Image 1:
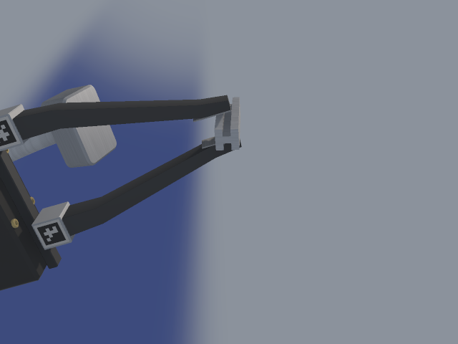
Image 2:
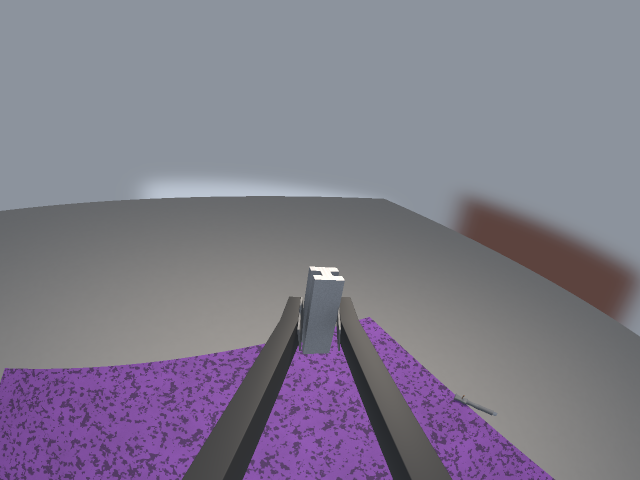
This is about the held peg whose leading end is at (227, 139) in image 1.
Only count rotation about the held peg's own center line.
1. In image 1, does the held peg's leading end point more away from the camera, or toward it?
toward
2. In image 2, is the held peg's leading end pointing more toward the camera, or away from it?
away
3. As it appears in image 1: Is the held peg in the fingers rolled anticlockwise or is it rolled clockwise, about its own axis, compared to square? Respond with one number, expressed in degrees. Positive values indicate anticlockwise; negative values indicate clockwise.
-13
